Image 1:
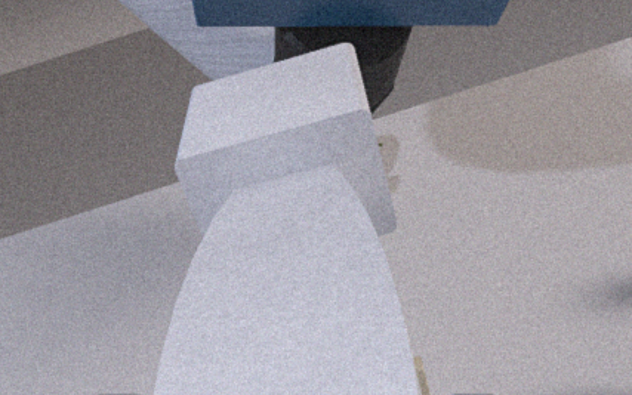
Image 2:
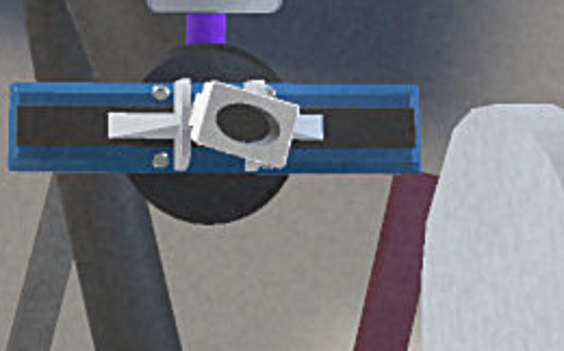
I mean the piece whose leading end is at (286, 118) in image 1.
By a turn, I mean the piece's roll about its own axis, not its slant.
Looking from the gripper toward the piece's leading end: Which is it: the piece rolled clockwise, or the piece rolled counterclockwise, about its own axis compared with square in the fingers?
counterclockwise
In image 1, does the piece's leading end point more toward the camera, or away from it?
away
